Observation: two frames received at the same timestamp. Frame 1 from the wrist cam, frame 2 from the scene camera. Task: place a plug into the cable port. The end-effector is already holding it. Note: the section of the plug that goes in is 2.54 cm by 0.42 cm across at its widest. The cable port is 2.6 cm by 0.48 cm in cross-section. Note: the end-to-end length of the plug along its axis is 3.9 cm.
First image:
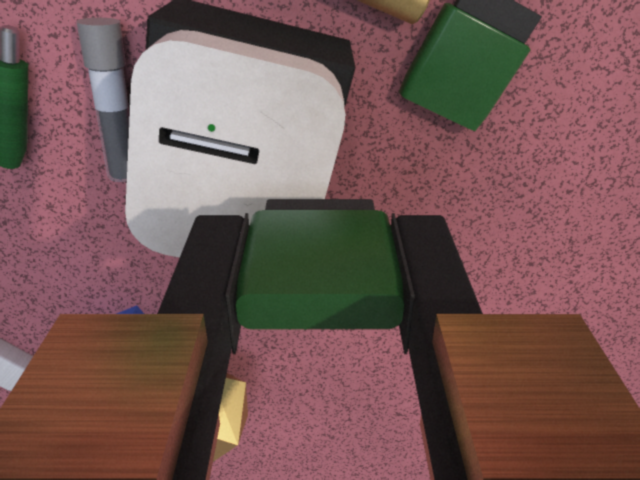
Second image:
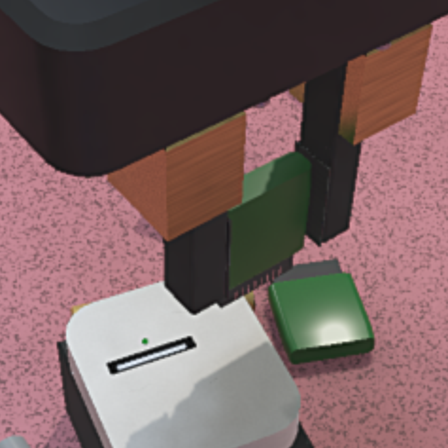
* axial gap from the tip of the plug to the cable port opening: 18.0 mm
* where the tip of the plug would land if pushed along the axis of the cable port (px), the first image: (320, 174)
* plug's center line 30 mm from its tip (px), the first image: (320, 282)
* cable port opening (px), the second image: (151, 355)
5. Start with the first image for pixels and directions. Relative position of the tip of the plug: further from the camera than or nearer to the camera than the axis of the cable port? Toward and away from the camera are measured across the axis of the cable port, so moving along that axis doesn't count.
further
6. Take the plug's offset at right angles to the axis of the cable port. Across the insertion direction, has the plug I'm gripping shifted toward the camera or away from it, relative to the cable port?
It has shifted away from the camera.
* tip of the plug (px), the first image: (320, 206)
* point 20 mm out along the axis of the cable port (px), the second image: (150, 308)
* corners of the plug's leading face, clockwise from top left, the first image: (266, 198), (373, 198), (372, 213), (267, 213)
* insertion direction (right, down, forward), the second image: [-0.03, 0.68, 0.74]
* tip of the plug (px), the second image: (252, 284)
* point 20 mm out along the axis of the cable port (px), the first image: (193, 179)
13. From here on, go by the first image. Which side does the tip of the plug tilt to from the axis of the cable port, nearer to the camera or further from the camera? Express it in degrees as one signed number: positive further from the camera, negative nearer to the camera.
0
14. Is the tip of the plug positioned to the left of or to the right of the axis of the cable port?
right
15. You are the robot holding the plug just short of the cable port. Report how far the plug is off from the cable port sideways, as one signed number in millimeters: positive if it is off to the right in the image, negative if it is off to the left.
+29.9 mm
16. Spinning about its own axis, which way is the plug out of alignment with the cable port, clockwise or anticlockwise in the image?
It's out anticlockwise.
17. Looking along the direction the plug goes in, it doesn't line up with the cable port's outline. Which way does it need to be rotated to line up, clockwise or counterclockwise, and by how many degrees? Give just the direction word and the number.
clockwise 13
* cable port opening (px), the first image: (209, 146)
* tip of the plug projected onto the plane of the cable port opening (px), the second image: (250, 326)
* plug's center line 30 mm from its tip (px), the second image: (258, 206)
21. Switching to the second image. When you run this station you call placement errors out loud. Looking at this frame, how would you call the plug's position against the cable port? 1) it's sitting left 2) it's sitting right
2
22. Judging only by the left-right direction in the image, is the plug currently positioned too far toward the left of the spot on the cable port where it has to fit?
No
